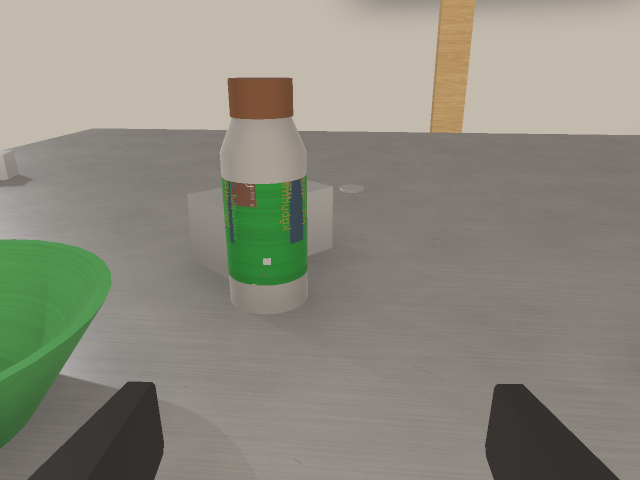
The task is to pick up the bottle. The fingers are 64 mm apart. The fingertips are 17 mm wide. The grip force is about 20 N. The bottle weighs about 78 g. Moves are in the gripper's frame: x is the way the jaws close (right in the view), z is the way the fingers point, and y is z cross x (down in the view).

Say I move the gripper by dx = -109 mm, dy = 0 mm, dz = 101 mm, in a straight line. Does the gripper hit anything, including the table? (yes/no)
yes

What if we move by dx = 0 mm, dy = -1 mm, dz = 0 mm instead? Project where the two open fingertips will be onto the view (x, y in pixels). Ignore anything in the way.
(159, 409) and (490, 411)

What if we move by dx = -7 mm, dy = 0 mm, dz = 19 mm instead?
(155, 358) and (432, 359)

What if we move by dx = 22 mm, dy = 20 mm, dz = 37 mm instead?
(290, 382) and (518, 383)
